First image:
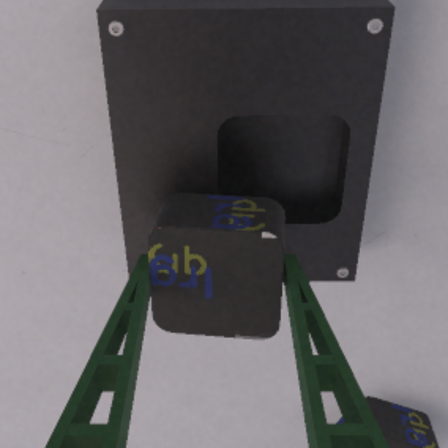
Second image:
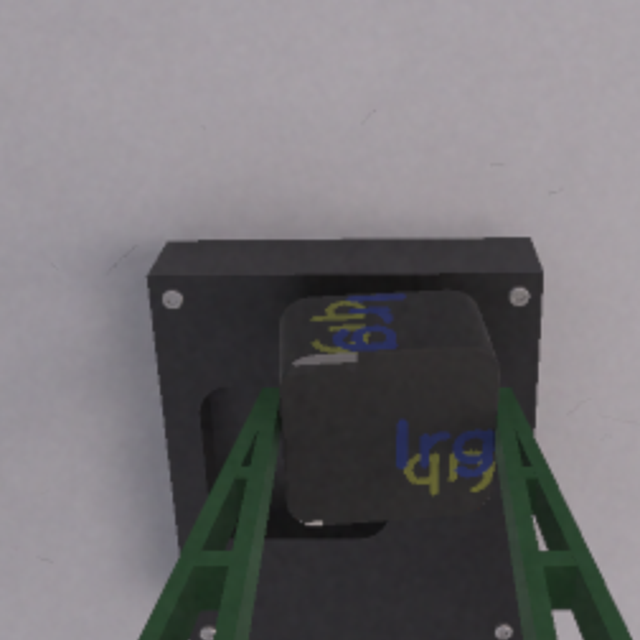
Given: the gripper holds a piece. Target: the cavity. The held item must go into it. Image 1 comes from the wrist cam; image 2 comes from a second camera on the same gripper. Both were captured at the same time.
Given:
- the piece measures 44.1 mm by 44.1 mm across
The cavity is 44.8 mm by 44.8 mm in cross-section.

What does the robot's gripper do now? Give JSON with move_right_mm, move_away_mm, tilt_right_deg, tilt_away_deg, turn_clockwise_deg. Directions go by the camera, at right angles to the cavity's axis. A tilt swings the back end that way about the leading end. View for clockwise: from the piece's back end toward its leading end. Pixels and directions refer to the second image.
{"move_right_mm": -17.6, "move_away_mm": 30.5, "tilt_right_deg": -7, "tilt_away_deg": -5, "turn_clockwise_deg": -1}
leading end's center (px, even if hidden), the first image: (222, 247)
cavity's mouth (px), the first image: (281, 172)
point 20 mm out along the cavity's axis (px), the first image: (287, 206)
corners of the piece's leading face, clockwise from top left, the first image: (162, 192), (284, 199), (278, 298), (166, 290)
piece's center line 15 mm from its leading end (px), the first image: (217, 272)
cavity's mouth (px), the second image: (296, 465)
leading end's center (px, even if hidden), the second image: (380, 375)
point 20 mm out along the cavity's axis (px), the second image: (287, 520)
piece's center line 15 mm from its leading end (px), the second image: (387, 417)
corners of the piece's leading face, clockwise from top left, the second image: (280, 299), (478, 289), (469, 444), (289, 456)
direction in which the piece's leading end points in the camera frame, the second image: [-0.11, -0.45, 0.89]
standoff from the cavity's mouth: 5.7 mm
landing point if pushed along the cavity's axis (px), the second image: (380, 363)
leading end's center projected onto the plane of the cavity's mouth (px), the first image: (222, 237)
